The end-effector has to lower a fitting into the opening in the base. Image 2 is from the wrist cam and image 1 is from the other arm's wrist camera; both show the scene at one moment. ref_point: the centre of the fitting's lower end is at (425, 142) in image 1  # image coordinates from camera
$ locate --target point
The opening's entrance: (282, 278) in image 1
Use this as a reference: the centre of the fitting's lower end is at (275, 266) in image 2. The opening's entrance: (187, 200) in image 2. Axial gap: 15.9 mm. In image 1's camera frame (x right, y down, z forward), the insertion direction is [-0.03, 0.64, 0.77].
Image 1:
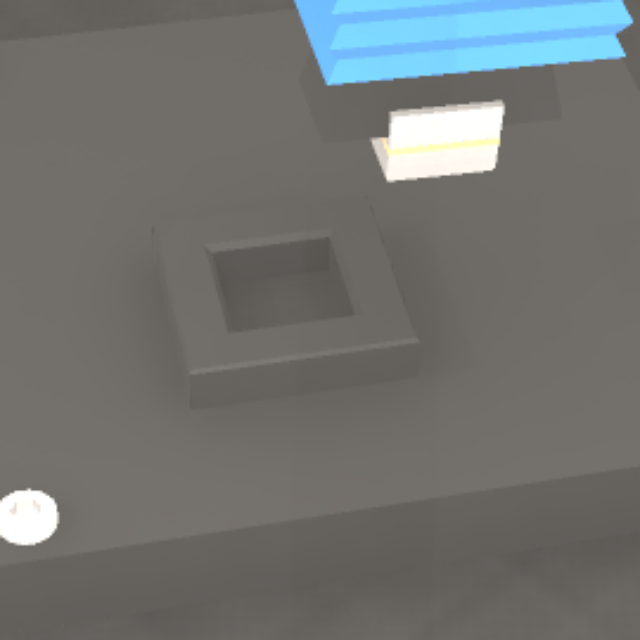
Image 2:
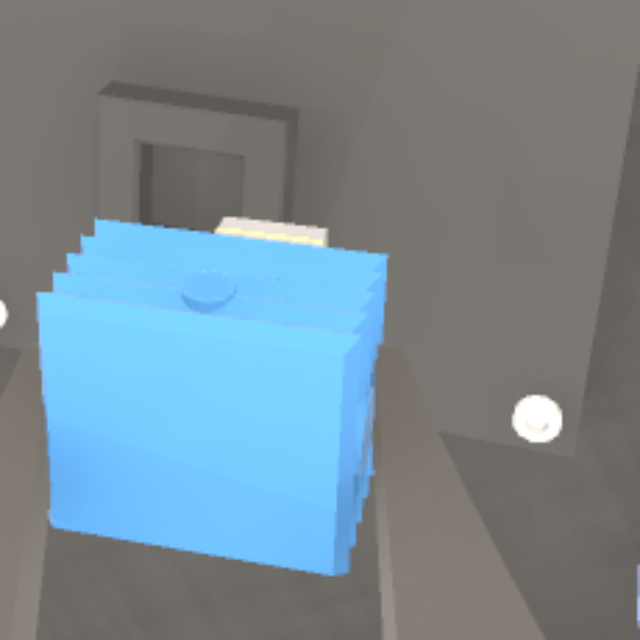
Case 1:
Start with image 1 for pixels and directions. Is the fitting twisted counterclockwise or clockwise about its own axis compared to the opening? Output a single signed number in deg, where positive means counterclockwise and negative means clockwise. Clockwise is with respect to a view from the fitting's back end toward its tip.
+1
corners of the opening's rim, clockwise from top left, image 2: (138, 144), (239, 160), (235, 256), (136, 239)

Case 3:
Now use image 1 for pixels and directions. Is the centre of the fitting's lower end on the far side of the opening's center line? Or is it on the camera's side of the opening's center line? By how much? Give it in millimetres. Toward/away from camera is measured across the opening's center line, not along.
far side, 5 mm

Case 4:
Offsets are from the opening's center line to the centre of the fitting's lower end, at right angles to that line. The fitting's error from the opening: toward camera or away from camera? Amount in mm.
Away from camera, 5 mm.
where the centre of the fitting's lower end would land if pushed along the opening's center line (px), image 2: (307, 213)
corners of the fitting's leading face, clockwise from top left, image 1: (361, 114), (461, 104), (491, 170), (387, 181)

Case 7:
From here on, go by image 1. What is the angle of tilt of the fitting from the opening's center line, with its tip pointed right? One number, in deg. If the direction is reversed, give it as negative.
-3

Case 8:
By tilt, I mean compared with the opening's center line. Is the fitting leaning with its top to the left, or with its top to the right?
Top to the right
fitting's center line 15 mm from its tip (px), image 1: (438, 26)
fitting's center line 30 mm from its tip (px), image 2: (209, 405)
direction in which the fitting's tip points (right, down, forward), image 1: [-0.08, 0.63, 0.77]
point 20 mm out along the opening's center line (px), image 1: (279, 135)
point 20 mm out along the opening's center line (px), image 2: (133, 265)
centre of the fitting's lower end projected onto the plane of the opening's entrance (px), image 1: (420, 254)
